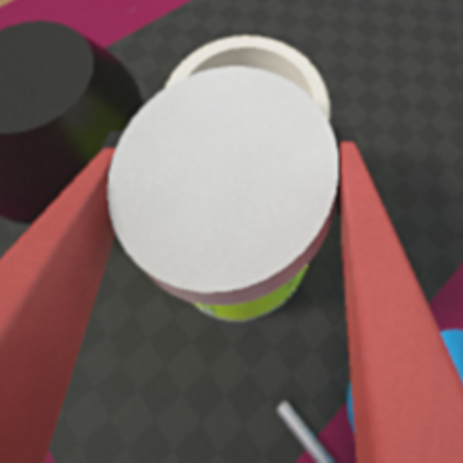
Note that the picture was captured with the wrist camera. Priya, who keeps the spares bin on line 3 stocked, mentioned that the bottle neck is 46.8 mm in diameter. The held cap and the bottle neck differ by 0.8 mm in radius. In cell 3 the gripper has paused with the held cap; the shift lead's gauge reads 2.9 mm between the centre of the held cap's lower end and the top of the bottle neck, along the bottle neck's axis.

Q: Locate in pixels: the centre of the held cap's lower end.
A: (231, 186)

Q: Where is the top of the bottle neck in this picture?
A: (246, 103)

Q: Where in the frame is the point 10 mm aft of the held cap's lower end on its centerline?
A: (227, 171)

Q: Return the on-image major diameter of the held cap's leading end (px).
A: 222 px

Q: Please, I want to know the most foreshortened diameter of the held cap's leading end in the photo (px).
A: 200 px

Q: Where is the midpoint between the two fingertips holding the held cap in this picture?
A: (234, 151)

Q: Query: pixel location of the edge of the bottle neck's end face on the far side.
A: (246, 37)

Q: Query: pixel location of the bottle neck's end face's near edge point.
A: (246, 183)

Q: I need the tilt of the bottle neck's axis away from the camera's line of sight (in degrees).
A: 28°

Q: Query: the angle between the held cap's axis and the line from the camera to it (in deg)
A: 22°

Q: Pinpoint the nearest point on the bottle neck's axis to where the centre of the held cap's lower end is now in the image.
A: (246, 98)

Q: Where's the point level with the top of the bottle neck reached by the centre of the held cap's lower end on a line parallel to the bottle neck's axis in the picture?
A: (232, 191)

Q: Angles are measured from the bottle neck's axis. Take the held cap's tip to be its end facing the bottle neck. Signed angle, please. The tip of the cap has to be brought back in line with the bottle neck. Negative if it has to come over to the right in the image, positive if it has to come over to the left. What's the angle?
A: 6°

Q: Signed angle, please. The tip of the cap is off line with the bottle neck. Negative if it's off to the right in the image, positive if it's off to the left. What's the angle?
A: -6°

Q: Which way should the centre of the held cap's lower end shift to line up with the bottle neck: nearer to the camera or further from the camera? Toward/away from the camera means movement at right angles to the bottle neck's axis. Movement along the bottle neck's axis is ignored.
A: further

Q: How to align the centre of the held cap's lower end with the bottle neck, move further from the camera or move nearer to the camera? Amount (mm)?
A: further, 24.1 mm
